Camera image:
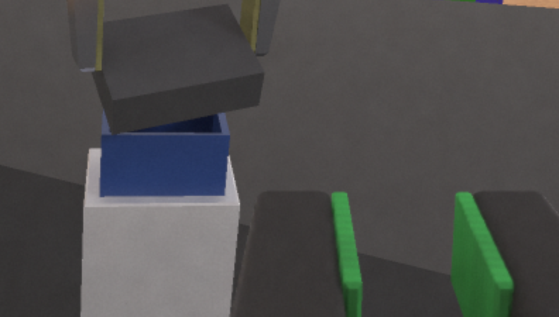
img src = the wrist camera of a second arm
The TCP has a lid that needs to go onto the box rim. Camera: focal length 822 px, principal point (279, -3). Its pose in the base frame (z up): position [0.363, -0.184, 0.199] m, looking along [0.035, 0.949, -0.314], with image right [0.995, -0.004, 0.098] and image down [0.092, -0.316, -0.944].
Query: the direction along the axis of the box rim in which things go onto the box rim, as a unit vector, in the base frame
[0.00, 0.00, -1.00]
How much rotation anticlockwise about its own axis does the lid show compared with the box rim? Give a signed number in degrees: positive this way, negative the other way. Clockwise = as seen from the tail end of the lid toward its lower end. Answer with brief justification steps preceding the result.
Across its lower end, its midline runs from (98, 96) to (240, 70)
Matched to the box rim, that would run from (96, 81) to (244, 83)
So it's rolled about 15° anticlockwise
Final answer: 15
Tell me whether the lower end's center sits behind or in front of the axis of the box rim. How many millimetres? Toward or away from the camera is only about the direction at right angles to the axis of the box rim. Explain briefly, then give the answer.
Lower end at (171, 82), box rim at (164, 115)
Gap along the axis ≈ 11.7 mm
Pushed straight on, it lands at (169, 121)
Its miss has a component of 6.1 px toward the viewer
Scale that way ≈ 1.67 px/mm
Offset = 6.1 / 1.67 = 3.7 mm
Final answer: 3.7 mm in front
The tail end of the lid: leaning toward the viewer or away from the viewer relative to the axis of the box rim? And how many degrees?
20° toward
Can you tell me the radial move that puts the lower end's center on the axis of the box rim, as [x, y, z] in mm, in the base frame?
[-1.7, 3.5, 0.0]
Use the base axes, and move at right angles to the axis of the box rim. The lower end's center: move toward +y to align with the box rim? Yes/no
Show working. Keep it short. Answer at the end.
Move to the right ≈ -1.3 mm, along [1.00, 0.10, 0.00]
Move away from the viewer ≈ 3.6 mm, along [-0.10, 1.00, 0.00]
y: -1.3 × 0.1 + 3.6 × 1.0 = 3.5 mm
Final answer: yes
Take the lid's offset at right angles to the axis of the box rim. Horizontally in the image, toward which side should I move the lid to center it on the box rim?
The left.
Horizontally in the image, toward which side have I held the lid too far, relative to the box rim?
The right.
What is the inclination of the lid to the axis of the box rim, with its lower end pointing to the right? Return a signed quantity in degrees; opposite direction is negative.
-1
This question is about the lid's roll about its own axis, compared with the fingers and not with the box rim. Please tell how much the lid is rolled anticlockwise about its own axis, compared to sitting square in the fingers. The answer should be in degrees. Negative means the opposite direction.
1
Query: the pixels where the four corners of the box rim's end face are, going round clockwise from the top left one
(103, 96), (221, 98), (230, 135), (101, 134)
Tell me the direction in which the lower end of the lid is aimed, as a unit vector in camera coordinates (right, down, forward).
[-0.14, 0.78, 0.62]
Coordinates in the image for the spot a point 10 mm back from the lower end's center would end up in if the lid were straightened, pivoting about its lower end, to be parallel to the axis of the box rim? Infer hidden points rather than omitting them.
(174, 48)
